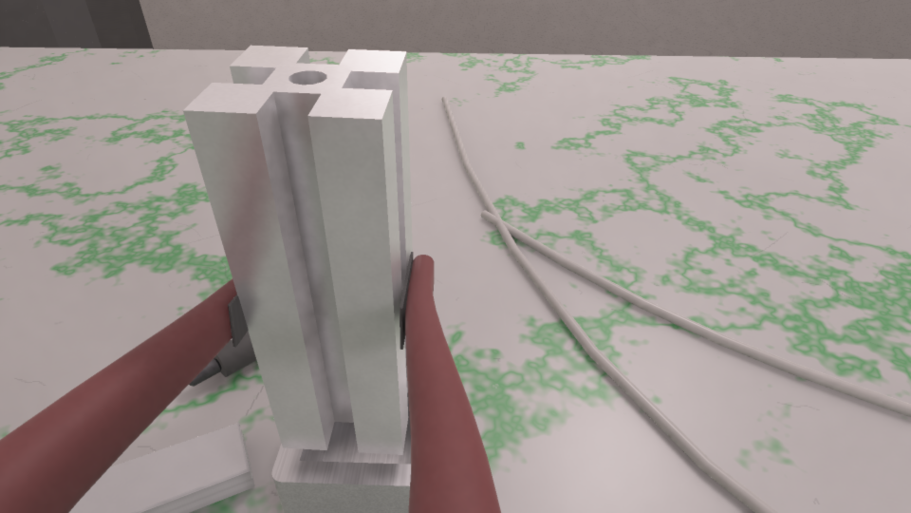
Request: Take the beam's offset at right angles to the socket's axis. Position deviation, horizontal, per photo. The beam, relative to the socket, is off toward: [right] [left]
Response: Left
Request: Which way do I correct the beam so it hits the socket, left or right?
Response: right
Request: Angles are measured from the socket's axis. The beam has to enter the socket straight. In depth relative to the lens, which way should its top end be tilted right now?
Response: Away from the lens
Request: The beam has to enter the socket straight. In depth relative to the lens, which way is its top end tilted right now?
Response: Toward the lens
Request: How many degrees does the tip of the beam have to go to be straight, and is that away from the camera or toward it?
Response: 4°, toward the camera
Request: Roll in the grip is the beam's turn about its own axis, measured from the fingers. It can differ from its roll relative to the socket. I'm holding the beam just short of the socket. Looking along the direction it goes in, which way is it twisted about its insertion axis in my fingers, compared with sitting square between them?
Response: Clockwise
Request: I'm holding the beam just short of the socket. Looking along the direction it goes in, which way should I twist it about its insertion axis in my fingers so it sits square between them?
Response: Counterclockwise
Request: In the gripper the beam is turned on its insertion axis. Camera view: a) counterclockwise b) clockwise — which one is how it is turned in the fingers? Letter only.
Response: b
